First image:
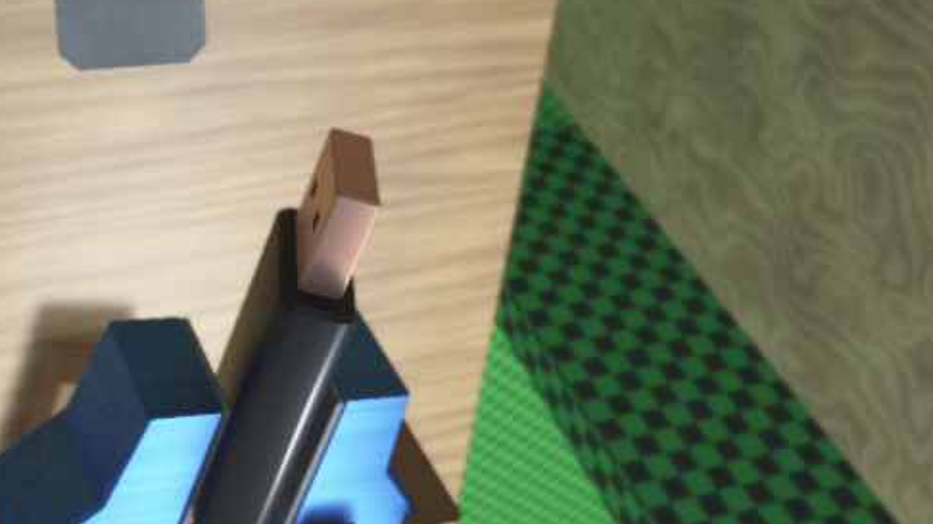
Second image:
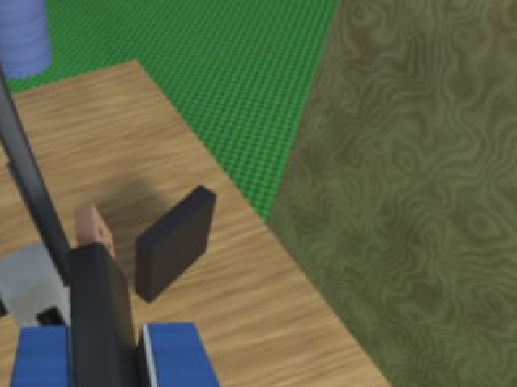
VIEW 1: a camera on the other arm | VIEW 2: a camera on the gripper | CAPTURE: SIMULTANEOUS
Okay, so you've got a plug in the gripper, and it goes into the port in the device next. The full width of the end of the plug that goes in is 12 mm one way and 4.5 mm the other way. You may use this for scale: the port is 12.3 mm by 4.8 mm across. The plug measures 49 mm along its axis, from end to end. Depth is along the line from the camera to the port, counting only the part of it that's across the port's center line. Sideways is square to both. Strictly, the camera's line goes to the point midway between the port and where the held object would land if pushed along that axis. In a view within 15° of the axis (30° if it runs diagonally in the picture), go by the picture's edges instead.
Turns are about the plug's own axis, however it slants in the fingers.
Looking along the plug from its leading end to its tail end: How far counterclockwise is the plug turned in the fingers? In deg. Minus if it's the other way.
-23.4
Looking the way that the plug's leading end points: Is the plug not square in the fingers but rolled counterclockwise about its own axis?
yes
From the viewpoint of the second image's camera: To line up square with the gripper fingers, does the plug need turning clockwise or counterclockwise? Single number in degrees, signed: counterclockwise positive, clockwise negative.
-23.4
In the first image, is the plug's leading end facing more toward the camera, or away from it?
toward
